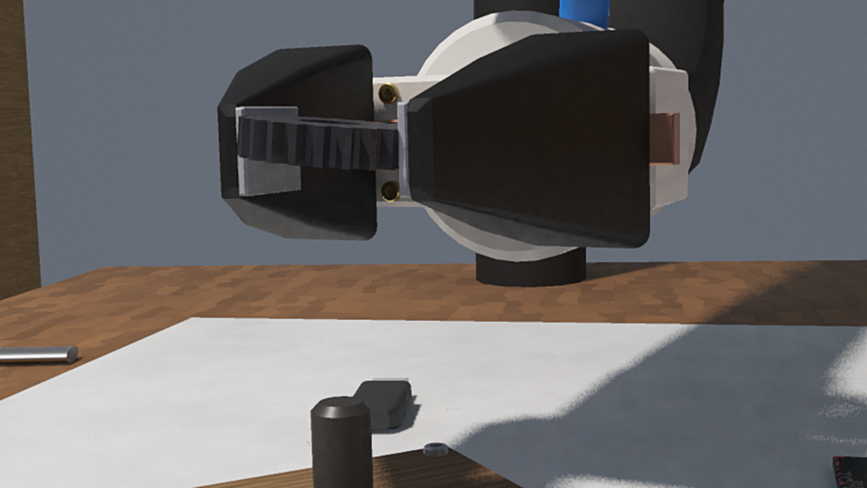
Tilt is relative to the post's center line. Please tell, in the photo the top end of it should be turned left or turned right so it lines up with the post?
left

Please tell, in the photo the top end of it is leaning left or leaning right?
right

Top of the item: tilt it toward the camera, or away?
Away

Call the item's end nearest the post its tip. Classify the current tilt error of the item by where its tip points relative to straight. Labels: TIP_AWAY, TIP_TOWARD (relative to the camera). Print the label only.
TIP_AWAY

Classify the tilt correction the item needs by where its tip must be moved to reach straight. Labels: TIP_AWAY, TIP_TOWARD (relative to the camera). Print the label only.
TIP_TOWARD

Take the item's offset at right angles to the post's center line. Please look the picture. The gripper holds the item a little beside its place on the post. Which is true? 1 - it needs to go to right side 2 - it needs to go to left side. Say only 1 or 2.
1

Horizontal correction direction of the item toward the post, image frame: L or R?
R
